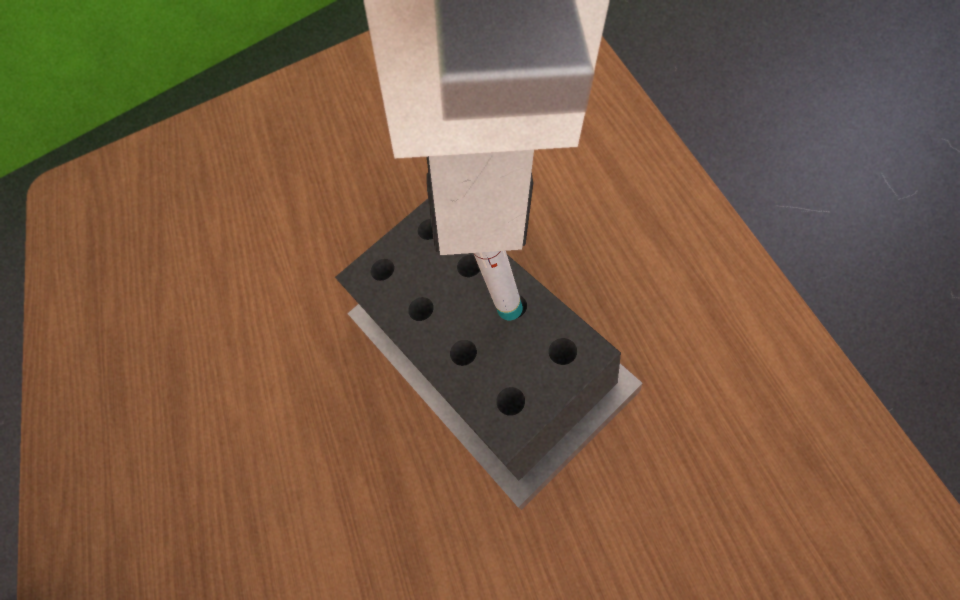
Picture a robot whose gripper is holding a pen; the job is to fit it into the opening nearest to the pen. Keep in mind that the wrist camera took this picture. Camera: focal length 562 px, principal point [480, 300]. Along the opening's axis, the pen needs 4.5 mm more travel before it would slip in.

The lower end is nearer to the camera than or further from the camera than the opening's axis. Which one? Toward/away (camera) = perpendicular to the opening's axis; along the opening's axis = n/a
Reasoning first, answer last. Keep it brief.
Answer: Lower end at [510, 309], opening at [513, 306]
Gap along the axis ≈ 4.5 mm
Pushed straight in, it lands at [511, 314]
Its miss has a component of 6.7 px nearer to the camera
Scale that way ≈ 2.19 px/mm
Offset = 6.7 / 2.19 = 3.1 mm
=> Nearer

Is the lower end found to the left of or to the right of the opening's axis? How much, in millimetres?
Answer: Left, 1.7 mm

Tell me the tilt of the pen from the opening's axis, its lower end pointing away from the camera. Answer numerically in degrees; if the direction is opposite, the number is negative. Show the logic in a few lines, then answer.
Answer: If it were straight, the pen would be seen about 25° from end-on
It's seen about 24° from end-on
Its top leans 25 - 24 = 1° nearer to the camera, so its lower end points further from the camera
=> 1
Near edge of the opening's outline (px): [517, 318]
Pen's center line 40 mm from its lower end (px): [494, 264]
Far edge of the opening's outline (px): [509, 294]
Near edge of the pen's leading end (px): [513, 318]
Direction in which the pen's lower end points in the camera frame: [0.18, 0.40, 0.90]
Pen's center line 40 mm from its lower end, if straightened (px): [494, 261]
